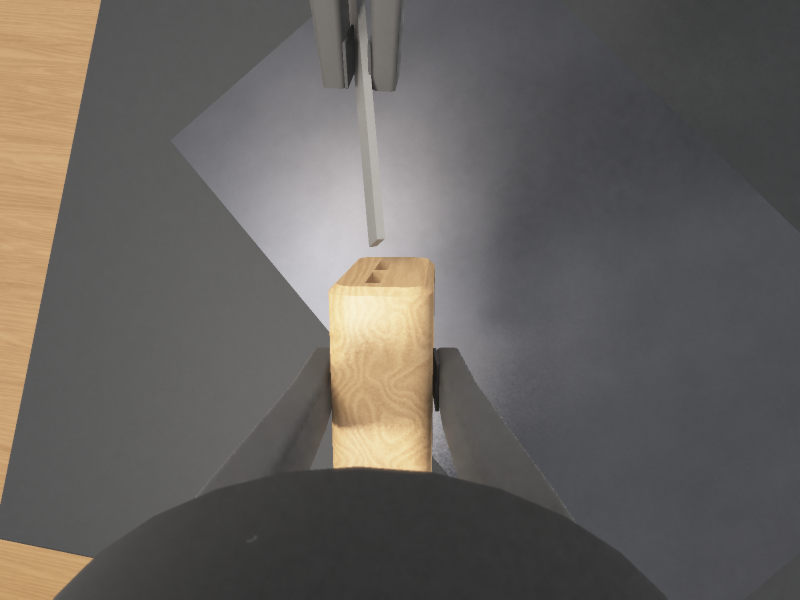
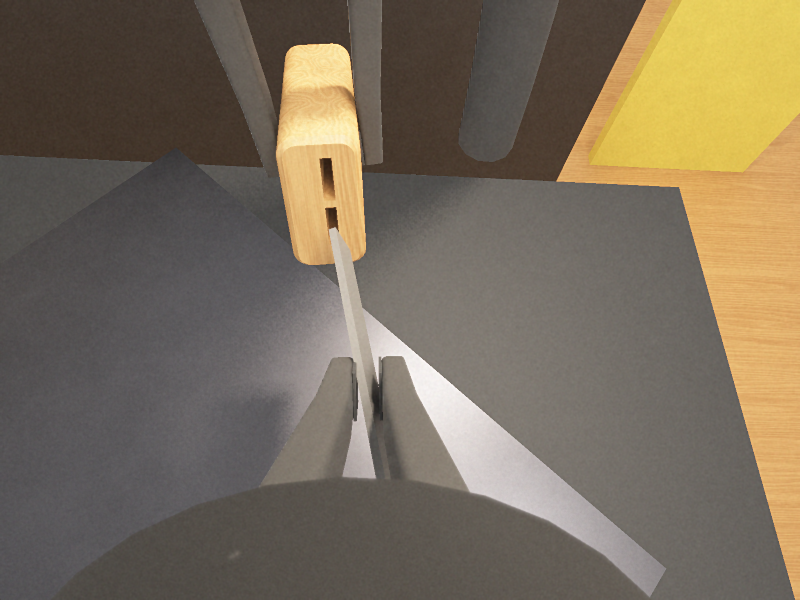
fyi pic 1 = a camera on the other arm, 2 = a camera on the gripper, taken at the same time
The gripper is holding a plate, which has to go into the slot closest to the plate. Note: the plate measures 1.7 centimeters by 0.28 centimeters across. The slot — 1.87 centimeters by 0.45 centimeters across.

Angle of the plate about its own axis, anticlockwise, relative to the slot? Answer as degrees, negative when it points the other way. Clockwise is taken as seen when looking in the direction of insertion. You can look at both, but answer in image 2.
17
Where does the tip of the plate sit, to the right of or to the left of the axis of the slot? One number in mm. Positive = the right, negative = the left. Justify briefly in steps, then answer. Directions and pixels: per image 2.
Tip at (339, 239), slot at (332, 226)
Gap along the axis ≈ 7.6 mm
Pushed straight in, it lands at (339, 227)
Its miss has a component of 6.2 px to the right
Scale that way ≈ 2.49 px/mm
Offset = 6.2 / 2.49 = 2.5 mm
Answer: 2.5
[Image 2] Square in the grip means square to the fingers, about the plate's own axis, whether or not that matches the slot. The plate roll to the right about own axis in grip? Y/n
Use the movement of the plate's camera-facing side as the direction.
No
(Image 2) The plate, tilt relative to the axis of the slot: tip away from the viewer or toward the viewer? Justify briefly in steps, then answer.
Tip at (339, 239)
50 mm back along its center line: (362, 354)
If it were straight, that would be at (344, 336)
The difference has a component of 23.1 px away from the viewer
At about 1.89 px/mm, that's 23.1 / 1.89 = 12.2 mm
Its rear end leans asin(12.2 / 50) = 14° that way, so its tip points toward the viewer
Answer: Toward
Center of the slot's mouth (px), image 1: (383, 265)
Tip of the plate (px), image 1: (376, 243)
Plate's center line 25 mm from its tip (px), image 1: (370, 172)
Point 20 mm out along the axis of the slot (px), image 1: (383, 207)
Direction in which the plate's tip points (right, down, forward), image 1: [0.09, 0.99, -0.05]
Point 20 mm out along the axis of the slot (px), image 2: (334, 259)
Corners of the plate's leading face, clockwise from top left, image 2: (328, 229), (335, 226), (350, 249), (343, 251)
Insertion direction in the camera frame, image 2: [-0.11, -0.70, 0.70]
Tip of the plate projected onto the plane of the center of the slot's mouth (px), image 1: (377, 264)
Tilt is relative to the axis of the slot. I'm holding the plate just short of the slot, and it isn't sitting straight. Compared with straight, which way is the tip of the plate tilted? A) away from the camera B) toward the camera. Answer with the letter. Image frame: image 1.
B
